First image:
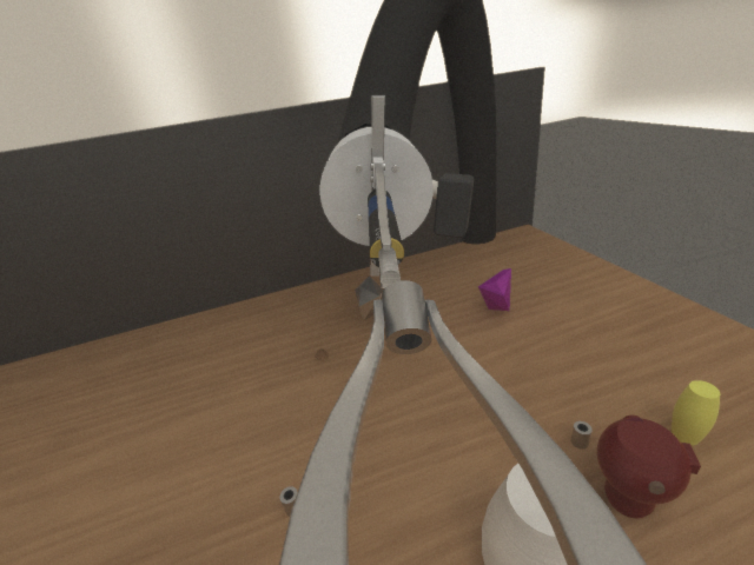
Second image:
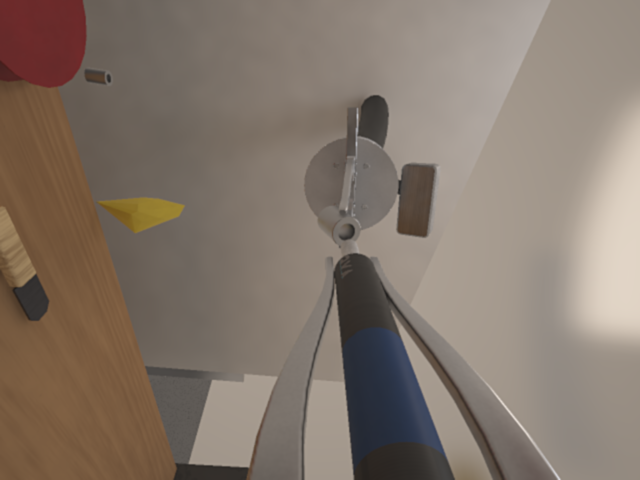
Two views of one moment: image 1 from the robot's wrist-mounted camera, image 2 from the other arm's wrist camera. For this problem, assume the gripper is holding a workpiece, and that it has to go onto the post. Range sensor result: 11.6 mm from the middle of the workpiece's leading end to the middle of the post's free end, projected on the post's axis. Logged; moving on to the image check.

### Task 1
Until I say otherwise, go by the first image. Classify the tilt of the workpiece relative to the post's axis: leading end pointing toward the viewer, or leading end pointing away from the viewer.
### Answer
toward
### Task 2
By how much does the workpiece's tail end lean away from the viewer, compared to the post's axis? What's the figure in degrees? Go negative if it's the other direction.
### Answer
20
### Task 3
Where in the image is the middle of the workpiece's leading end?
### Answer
(402, 294)
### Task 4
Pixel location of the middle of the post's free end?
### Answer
(390, 279)
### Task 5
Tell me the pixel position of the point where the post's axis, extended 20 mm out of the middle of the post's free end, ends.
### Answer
(394, 305)
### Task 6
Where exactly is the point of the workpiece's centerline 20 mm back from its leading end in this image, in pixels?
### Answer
(408, 340)
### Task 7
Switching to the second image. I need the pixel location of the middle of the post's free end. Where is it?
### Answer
(348, 247)
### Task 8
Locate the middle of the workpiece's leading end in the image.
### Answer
(346, 232)
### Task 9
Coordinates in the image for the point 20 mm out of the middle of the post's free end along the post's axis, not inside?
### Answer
(345, 233)
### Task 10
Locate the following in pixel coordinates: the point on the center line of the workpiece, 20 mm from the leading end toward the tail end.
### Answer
(331, 219)
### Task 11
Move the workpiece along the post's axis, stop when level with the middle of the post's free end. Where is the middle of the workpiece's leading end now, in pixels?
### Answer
(348, 240)
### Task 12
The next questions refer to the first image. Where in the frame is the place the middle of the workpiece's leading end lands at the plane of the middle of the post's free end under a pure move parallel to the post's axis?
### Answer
(399, 279)
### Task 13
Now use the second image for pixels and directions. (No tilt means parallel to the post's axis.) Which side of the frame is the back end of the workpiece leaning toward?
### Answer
Left
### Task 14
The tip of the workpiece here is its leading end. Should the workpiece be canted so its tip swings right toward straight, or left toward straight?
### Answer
Left
